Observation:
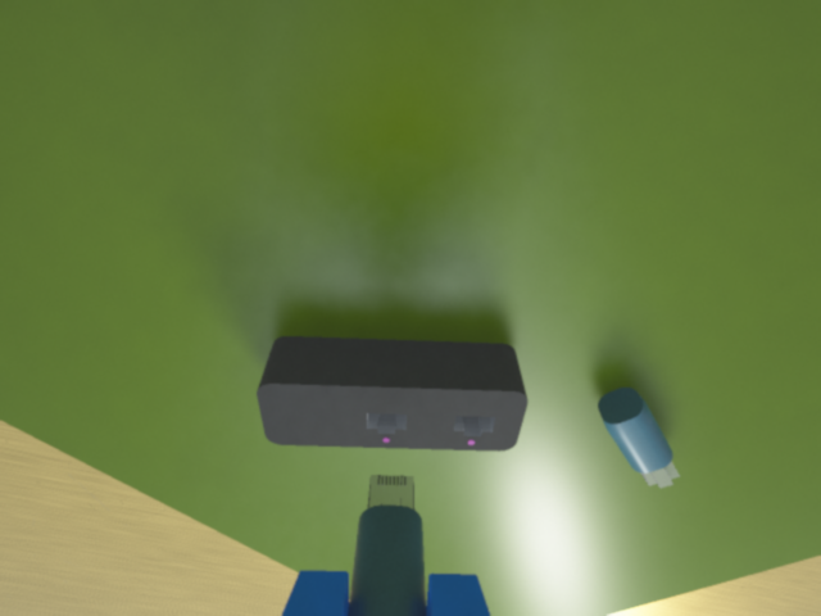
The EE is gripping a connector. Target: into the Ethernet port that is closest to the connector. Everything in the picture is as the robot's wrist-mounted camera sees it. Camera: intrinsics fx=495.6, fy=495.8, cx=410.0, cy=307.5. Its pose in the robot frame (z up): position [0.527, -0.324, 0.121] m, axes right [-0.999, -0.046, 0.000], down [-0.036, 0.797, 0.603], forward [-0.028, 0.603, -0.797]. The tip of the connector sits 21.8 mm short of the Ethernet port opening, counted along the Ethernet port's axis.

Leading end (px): [391, 484]
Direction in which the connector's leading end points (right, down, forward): [-0.01, -0.36, 0.93]
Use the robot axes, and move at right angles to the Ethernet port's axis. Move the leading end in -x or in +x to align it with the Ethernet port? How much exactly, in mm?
2.2 mm +x
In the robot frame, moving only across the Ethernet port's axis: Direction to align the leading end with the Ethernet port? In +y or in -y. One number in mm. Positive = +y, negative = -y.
0.1
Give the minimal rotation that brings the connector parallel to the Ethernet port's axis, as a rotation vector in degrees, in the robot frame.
[-16, 0, 0]
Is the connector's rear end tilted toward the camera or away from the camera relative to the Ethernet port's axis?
Toward
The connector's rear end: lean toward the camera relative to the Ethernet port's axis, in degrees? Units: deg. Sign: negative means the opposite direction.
16
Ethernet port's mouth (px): [386, 421]
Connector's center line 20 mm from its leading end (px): [389, 544]
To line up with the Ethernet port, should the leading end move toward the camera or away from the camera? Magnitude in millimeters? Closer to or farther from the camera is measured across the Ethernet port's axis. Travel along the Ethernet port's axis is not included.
0.2 mm away
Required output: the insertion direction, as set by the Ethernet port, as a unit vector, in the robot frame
[0.00, 0.00, -1.00]
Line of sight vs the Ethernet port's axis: 50 deg
